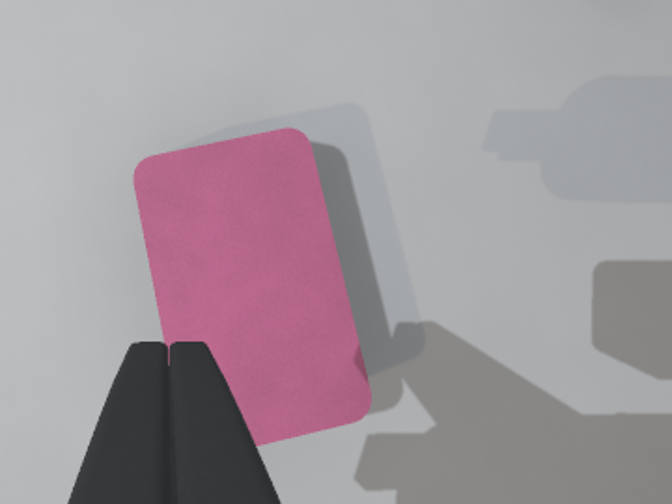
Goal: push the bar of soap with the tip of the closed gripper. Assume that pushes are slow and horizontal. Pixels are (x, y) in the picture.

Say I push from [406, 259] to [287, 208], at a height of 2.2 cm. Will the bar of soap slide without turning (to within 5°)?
No.
